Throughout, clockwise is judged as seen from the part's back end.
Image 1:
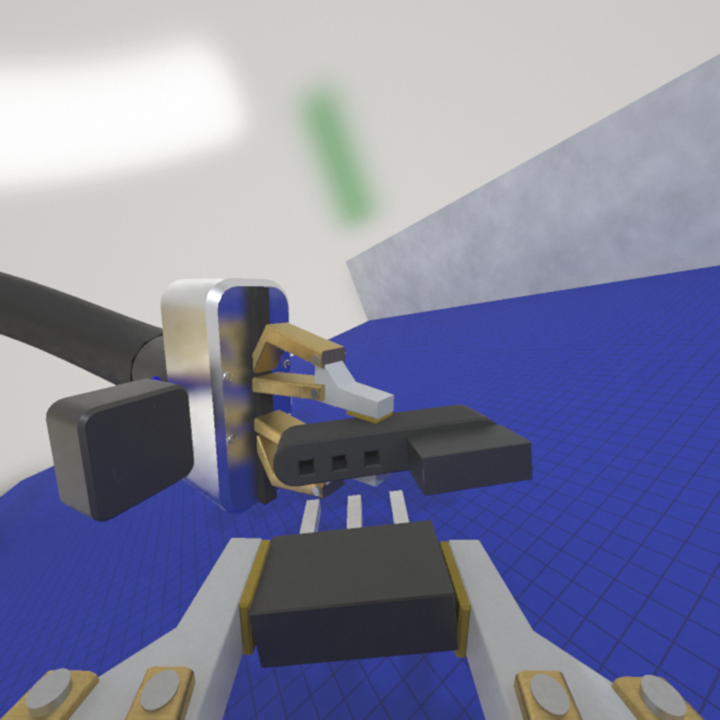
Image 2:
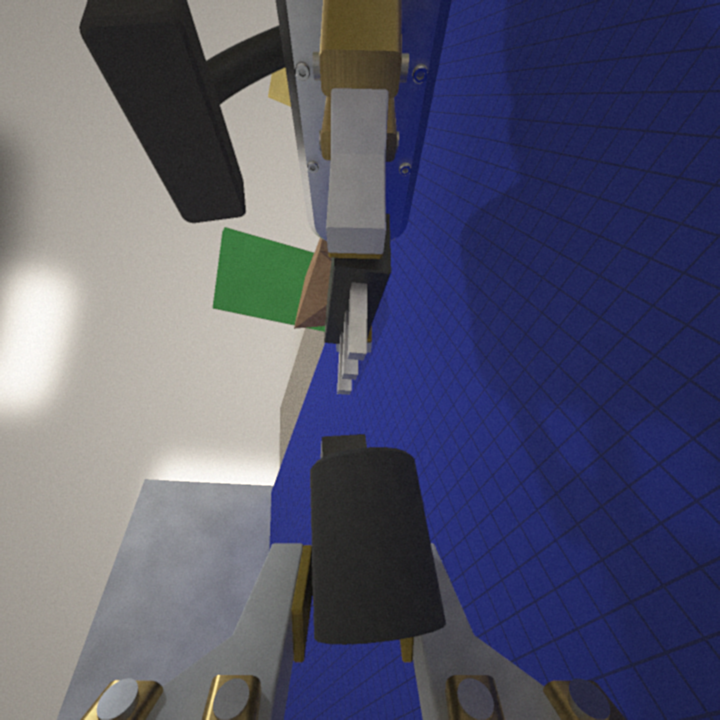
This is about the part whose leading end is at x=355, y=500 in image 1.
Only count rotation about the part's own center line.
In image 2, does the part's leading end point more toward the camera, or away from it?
toward

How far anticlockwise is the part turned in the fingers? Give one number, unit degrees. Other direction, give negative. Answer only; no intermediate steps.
7
